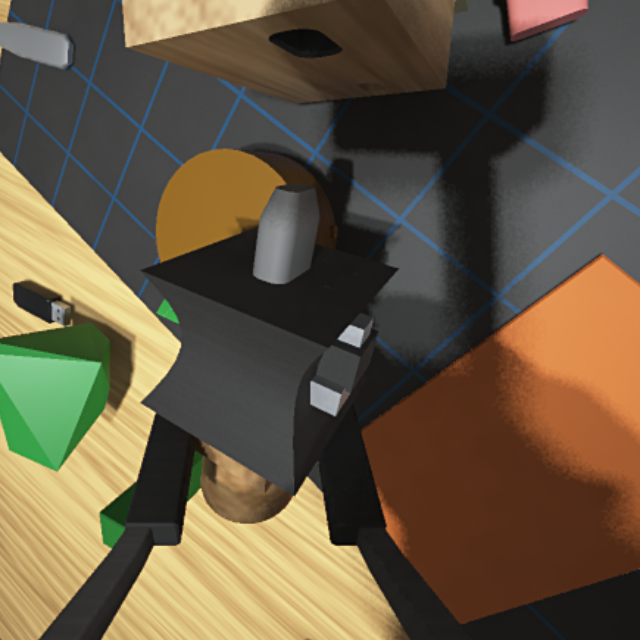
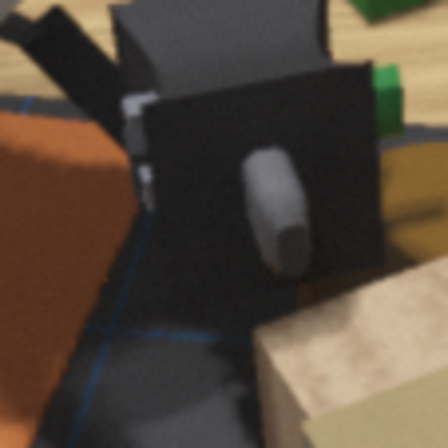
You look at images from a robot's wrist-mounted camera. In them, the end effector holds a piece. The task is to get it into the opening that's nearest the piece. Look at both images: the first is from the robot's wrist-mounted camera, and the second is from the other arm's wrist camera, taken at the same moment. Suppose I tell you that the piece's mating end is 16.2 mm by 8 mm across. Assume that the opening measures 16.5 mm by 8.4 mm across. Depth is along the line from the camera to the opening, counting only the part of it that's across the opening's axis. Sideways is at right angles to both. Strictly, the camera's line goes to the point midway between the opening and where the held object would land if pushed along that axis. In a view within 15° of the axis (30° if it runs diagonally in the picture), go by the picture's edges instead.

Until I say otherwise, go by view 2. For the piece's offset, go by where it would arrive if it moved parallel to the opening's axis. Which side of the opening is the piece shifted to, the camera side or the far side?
The camera side, 3 mm.
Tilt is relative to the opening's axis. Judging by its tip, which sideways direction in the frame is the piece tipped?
Left
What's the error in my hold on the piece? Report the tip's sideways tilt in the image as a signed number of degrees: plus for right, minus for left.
-9°
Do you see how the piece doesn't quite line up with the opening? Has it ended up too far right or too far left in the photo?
It's ended up too far right.
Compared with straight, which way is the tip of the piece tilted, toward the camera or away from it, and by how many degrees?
Toward the camera, 9°
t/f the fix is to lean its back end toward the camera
true
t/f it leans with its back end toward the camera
false
